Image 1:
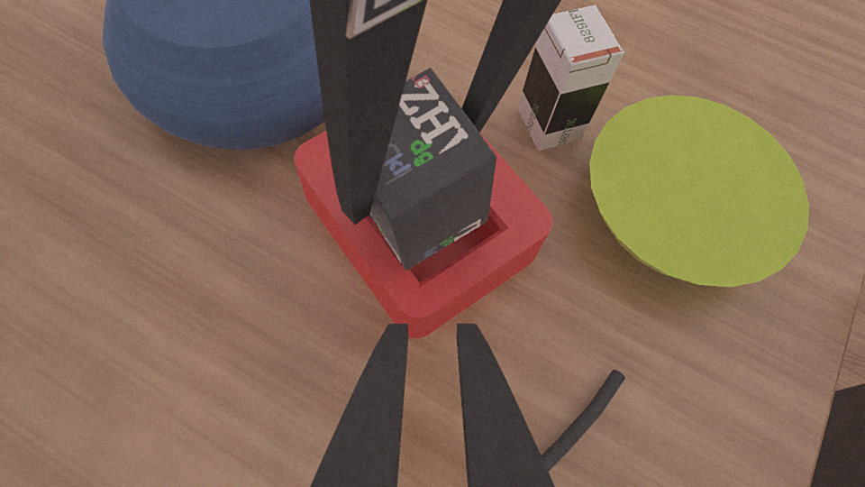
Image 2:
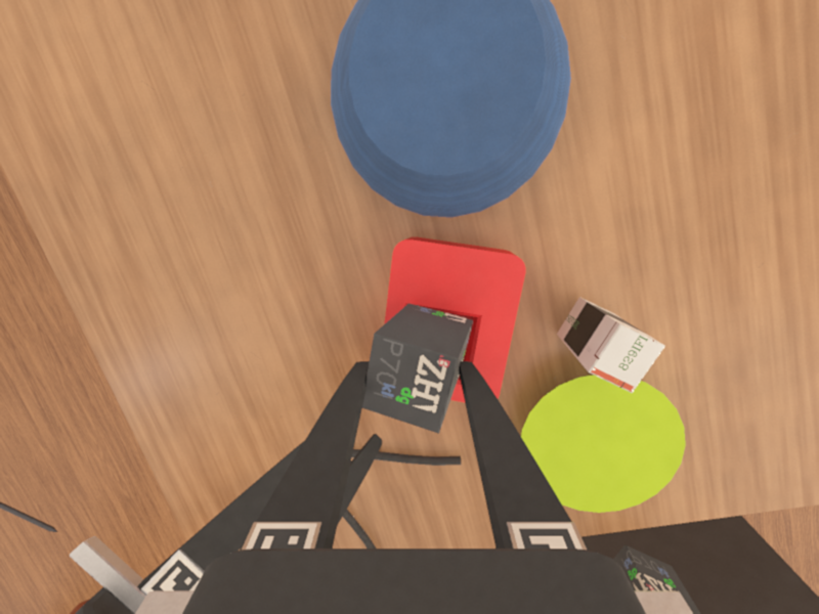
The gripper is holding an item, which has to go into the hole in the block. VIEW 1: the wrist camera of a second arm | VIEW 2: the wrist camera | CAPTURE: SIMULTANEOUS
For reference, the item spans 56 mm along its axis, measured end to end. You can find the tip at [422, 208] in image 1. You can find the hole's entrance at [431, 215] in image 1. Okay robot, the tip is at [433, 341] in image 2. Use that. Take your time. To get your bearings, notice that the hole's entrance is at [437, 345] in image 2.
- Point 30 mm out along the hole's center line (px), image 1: [435, 175]
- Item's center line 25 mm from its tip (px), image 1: [417, 182]
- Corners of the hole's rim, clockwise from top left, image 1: [361, 203], [442, 156], [501, 226], [419, 281]
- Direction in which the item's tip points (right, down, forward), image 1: [0.04, 0.31, 0.95]
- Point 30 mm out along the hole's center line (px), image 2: [434, 365]
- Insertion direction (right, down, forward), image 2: [0.11, -0.24, 0.96]
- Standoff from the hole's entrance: 3.4 mm
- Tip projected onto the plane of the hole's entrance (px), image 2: [434, 339]
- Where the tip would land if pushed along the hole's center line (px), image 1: [421, 212]
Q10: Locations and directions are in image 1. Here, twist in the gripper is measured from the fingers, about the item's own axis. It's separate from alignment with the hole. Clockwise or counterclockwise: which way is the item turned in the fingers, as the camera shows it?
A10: clockwise
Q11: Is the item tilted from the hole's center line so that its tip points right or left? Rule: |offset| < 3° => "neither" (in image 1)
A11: Right
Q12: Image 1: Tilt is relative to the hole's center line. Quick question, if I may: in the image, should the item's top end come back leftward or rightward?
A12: It should come back 5° rightward.
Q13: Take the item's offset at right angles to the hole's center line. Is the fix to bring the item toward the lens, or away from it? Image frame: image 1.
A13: Toward the lens, 0.8 mm.
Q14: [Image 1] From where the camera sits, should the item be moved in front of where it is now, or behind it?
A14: in front
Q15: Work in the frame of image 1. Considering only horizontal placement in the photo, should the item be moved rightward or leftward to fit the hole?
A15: It should be moved rightward.
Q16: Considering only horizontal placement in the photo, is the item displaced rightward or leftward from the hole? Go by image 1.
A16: It's displaced leftward.
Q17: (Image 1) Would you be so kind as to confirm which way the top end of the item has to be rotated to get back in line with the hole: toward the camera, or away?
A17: Away
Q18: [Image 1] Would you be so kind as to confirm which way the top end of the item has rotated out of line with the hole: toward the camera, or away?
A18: Toward
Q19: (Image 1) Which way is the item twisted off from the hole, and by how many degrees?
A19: Clockwise, 4°
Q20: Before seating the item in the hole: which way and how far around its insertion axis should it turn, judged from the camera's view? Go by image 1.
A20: counterclockwise 4°
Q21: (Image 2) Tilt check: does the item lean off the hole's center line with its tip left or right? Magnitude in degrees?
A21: 8° right
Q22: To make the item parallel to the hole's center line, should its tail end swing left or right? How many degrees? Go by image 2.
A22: 8° right
